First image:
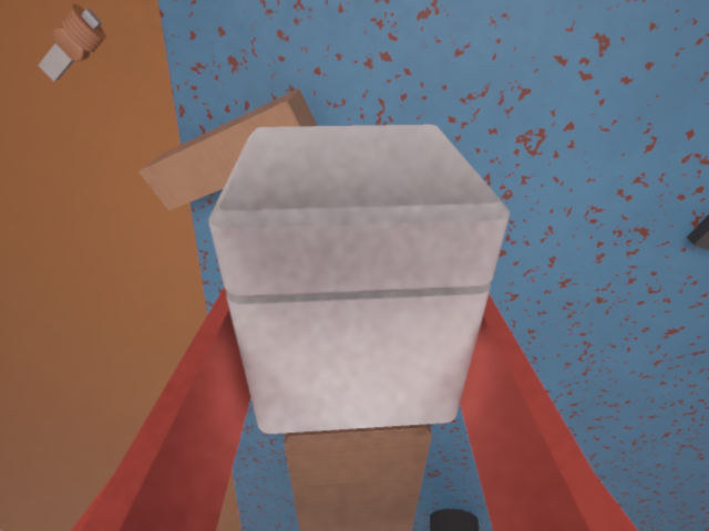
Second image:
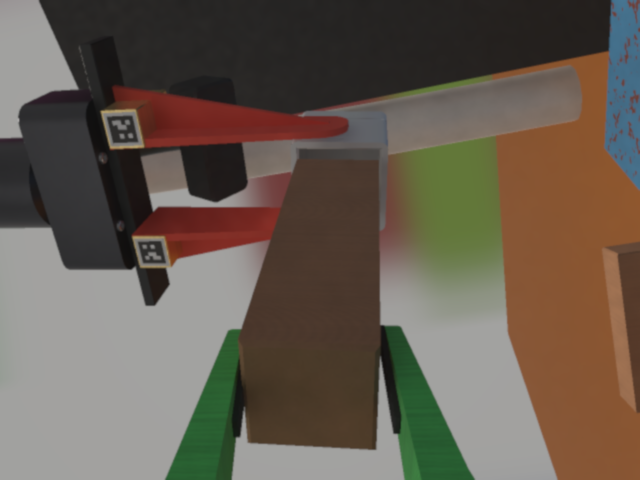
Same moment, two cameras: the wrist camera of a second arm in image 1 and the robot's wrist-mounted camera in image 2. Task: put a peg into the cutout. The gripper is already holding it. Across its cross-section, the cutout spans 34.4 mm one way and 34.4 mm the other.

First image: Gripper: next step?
It's lined up and straight, so guide it straight in.

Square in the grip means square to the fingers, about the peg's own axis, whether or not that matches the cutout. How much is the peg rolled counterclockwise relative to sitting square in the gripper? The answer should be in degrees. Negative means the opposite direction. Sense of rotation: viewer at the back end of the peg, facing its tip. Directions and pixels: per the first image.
0
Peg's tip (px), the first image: [353, 376]
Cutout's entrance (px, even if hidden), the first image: [352, 350]
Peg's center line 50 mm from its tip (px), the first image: [353, 474]
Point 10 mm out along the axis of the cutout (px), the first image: [352, 377]
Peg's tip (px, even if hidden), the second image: [337, 196]
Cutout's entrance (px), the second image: [338, 187]
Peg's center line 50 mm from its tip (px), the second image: [329, 253]
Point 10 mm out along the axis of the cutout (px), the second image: [337, 196]
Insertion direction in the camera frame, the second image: [0.09, -0.47, 0.88]
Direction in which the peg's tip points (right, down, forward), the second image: [0.09, -0.47, 0.88]
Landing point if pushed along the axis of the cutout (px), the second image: [339, 187]
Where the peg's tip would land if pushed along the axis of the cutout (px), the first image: [353, 350]
